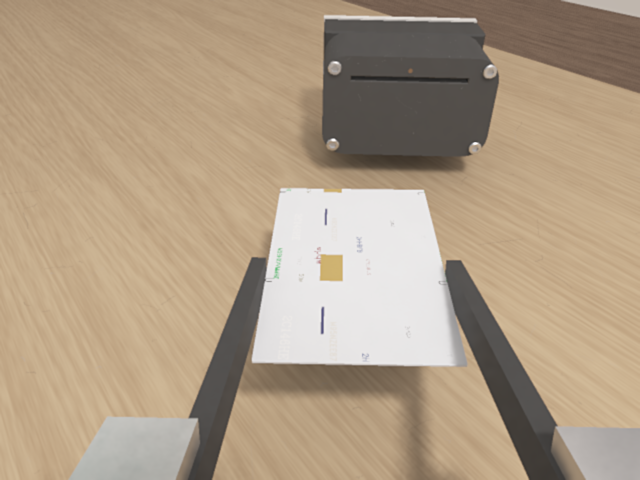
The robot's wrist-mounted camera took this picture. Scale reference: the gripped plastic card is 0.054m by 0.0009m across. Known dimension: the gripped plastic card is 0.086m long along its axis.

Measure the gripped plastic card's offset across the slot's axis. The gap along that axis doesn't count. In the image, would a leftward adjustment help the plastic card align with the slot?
No
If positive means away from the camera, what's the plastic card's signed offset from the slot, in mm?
+10.4 mm
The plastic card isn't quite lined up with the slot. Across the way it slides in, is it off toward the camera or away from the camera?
away
